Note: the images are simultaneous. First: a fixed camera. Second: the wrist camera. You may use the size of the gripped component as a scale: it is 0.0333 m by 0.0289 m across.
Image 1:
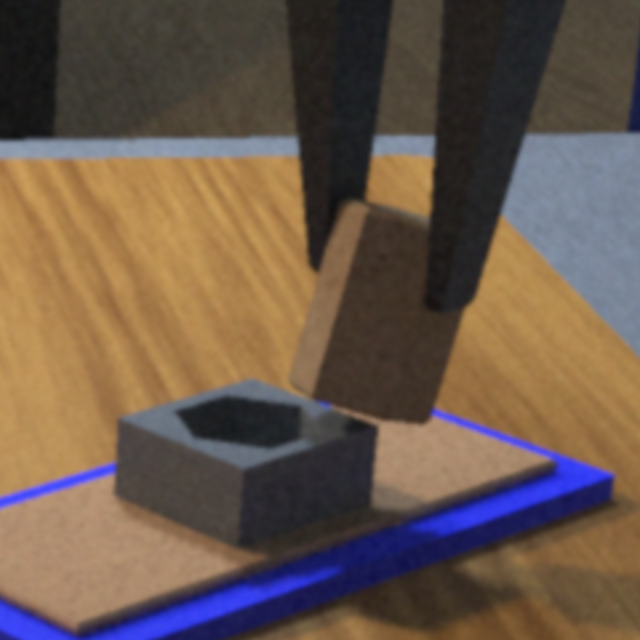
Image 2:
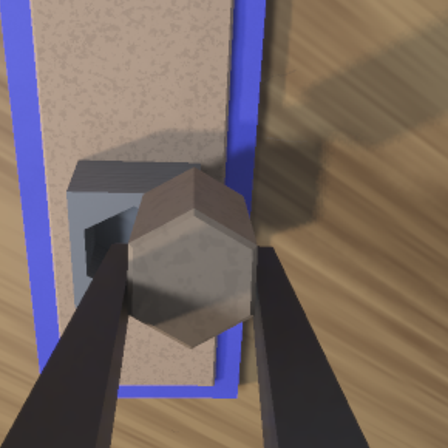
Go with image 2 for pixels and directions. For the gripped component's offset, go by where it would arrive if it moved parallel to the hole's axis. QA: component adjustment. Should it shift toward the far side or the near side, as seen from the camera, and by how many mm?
Far side, 17.4 mm
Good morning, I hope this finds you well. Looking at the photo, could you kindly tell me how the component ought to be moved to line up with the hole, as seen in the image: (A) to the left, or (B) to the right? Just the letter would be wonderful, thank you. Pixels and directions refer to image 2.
A
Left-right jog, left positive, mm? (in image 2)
16.3 mm
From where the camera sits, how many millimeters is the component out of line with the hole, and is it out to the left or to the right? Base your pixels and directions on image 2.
16.3 mm, to the right
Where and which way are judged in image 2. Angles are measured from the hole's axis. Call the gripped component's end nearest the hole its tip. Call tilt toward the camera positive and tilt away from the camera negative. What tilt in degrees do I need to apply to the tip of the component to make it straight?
+17°
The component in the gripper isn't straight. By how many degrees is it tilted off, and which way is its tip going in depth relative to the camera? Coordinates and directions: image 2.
17°, tip away from the camera
